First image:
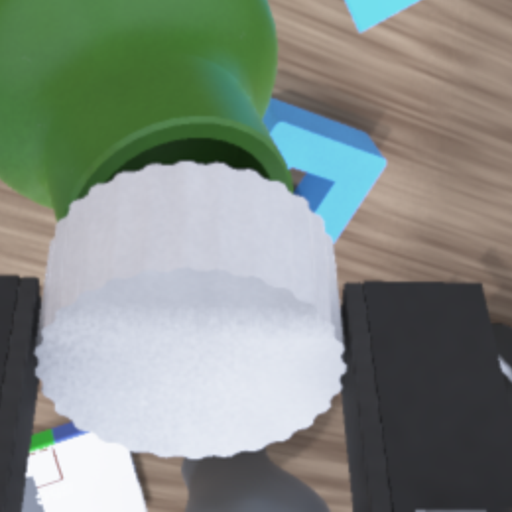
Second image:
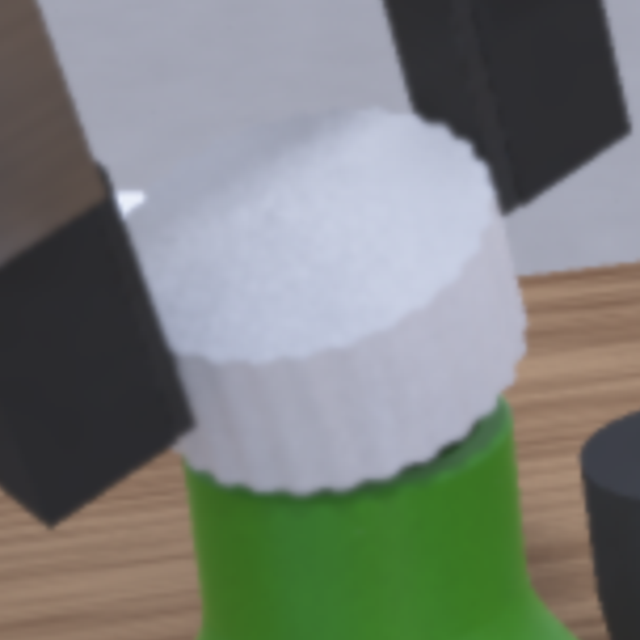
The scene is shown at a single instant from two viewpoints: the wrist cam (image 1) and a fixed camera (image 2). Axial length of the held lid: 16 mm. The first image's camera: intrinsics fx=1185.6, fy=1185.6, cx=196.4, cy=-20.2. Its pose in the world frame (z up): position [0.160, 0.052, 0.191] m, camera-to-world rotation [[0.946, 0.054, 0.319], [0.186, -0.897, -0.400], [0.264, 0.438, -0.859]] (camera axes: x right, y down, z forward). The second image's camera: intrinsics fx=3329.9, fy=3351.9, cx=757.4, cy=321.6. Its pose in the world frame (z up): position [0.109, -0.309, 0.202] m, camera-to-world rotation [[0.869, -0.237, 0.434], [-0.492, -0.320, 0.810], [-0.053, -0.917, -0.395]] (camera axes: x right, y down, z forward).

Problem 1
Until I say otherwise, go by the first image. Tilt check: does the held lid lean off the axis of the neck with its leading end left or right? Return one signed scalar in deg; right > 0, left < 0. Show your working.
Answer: Leading end at (191, 263)
10 mm back along its center line: (190, 329)
If it were straight, that would be at (213, 317)
The difference has a component of 26.1 px left
At about 8.53 px/mm, that's 26.1 / 8.53 = 3.1 mm
Its rear end leans asin(3.1 / 10) = 18° that way, so its leading end points right
Answer: +18
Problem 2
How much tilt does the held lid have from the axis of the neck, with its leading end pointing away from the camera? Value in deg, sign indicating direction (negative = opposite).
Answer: -4
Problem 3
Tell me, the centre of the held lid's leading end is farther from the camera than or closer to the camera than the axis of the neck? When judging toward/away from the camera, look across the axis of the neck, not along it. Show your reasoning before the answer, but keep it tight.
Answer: The first image: leading end at (191, 263), neck at (181, 220)
The second image: leading end at (339, 359), neck at (347, 424)
Let g be the gap along the axis, d the offset away from the first image's camera, and s the offset to the right in the first image
s ≈ -0.9 mm
In the first image it looks 5.3 mm out along the axis: 0.65 g + 0.76 d = 5.3
In the second image it looks 6.1 mm out along the axis: 0.91 g - 0.27 d + 0.31 s = 6.1
Solving: g = 7.2 mm, d = 0.8 mm
Answer: Farther
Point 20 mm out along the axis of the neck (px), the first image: (225, 326)
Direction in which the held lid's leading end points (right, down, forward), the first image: [0.01, -0.59, 0.81]
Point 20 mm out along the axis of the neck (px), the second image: (325, 226)
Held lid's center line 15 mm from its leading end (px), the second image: (301, 235)
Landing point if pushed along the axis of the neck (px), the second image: (347, 429)
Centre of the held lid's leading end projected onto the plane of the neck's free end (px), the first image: (177, 227)
